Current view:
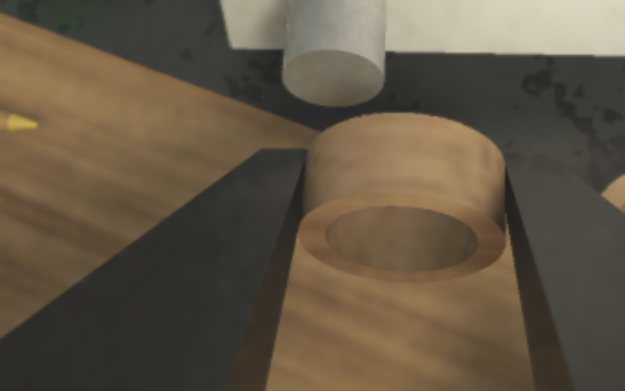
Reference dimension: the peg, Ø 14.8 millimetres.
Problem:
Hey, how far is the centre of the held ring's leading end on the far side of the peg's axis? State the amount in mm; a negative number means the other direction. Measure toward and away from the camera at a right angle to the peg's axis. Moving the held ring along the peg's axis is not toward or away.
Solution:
-0.6

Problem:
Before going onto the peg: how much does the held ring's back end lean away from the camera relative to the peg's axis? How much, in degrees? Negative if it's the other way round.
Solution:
0.3

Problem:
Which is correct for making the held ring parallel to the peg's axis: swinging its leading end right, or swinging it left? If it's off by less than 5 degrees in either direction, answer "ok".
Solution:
ok
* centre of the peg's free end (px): [333, 79]
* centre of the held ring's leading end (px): [405, 163]
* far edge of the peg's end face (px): [333, 106]
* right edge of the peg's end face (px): [383, 81]
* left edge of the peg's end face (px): [282, 77]
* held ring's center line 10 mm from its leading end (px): [401, 231]
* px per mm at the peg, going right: 6.9
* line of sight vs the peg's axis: 56.4 degrees
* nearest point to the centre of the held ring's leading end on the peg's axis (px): [327, 162]
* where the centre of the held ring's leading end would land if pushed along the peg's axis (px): [407, 80]
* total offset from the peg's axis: 10.8 mm
